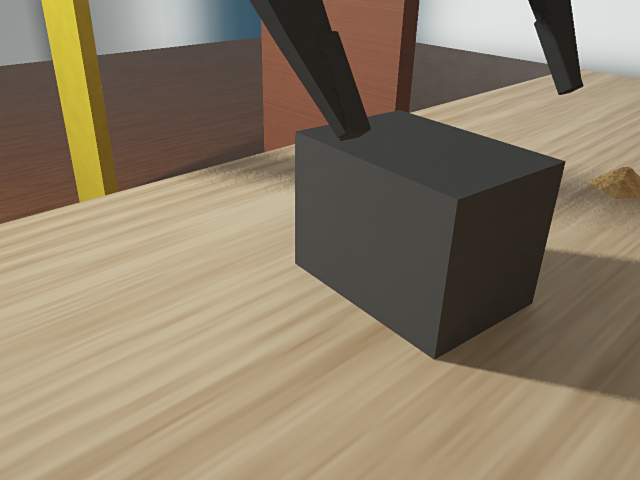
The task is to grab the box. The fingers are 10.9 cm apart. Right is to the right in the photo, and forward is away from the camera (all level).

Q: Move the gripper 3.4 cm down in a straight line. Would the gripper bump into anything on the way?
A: No.
